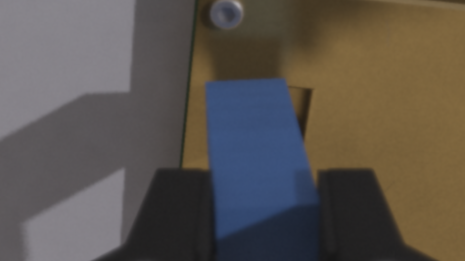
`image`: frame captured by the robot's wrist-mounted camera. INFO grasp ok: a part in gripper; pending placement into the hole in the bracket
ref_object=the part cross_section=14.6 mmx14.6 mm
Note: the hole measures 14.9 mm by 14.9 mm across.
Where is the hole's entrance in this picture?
(270, 120)
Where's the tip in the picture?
(245, 115)
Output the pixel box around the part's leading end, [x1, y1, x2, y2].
[205, 78, 285, 151]
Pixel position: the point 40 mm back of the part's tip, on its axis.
(267, 246)
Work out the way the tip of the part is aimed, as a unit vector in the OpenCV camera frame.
[-0.10, -0.44, 0.89]
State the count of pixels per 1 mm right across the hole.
5.0
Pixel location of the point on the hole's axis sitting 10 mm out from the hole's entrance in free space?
(272, 145)
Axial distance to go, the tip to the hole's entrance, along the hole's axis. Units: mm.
10.2 mm
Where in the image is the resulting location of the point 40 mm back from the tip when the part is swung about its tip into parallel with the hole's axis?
(244, 247)
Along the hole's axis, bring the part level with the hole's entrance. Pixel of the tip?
(245, 90)
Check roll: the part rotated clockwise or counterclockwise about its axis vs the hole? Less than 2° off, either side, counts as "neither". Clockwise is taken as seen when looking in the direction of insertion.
Counterclockwise
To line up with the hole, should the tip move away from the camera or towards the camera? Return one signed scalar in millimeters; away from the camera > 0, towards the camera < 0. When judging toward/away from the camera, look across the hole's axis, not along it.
6.8
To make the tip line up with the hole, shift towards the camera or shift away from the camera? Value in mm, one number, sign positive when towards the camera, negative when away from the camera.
-6.8
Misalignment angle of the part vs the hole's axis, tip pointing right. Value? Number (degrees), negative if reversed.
-5
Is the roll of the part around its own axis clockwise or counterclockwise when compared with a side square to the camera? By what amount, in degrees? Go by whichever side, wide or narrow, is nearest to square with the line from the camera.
Clockwise, 8°
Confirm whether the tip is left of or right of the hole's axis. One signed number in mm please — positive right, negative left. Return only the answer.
-4.9
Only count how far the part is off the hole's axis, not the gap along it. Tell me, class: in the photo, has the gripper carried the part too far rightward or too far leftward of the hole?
It has carried it too far leftward.
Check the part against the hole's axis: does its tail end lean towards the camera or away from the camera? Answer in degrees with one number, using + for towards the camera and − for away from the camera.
0
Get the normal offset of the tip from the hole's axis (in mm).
8.3 mm
